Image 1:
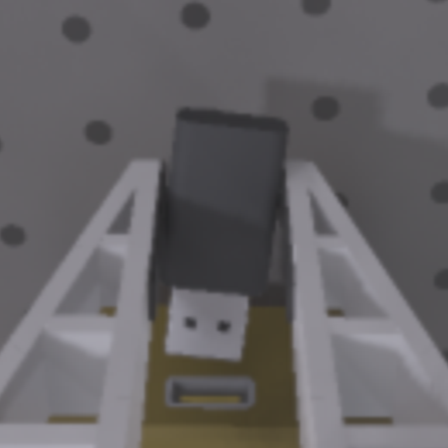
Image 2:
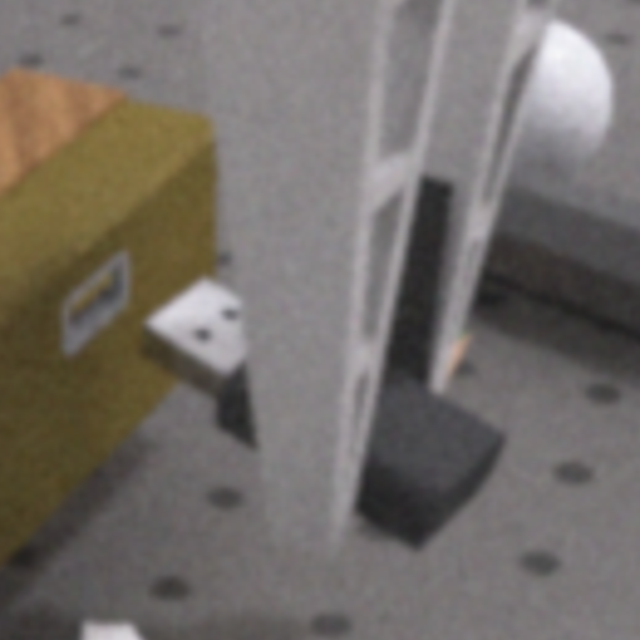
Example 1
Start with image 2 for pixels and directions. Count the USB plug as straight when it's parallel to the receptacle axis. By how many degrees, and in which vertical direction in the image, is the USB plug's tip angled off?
16° up
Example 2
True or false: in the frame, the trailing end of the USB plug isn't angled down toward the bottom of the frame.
False
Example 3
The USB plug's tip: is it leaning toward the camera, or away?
toward
